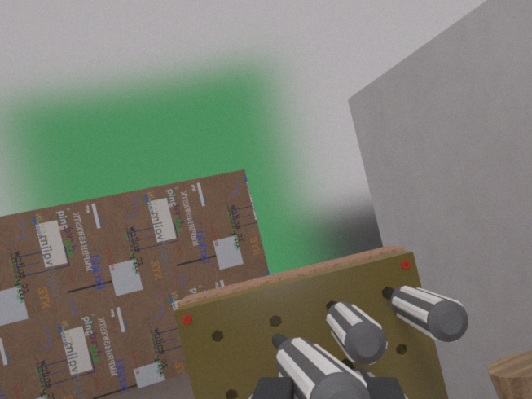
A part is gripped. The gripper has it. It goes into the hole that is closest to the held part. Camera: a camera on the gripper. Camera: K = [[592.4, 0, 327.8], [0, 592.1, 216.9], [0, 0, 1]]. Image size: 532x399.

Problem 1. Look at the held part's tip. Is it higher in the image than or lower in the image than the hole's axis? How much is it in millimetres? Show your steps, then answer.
Tip at [277, 339], hole at [275, 321]
Gap along the axis ≈ 56.5 mm
Pushed straight in, it lands at [275, 319]
Its miss has a component of 2.2 px up in the image
Scale that way ≈ 2.04 px/mm
Offset = 2.2 / 2.04 = 1.1 mm
Answer: higher, 1.1 mm
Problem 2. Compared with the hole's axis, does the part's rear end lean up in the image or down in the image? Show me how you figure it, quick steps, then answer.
Tip at [277, 339]
50 mm back along its center line: [298, 361]
If it were straight, that would be at [281, 367]
The difference has a component of 5.3 px up in the image
At about 3.19 px/mm, that's 5.3 / 3.19 = 1.7 mm
Its rear end leans asin(1.7 / 50) = 2° that way, so its tip points down in the image
Answer: up
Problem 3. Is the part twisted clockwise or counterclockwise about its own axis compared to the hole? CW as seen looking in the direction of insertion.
clockwise
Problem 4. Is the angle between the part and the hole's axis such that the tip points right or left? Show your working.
Tip at [277, 339]
50 mm back along its center line: [298, 361]
If it were straight, that would be at [281, 367]
The difference has a component of 17.9 px right
At about 3.17 px/mm, that's 17.9 / 3.17 = 5.6 mm
Its rear end leans asin(5.6 / 50) = 6° that way, so its tip points left
Answer: left
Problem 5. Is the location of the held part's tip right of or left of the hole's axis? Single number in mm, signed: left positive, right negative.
0.0
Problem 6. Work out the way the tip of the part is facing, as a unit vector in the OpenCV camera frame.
[-0.22, 0.06, 0.97]
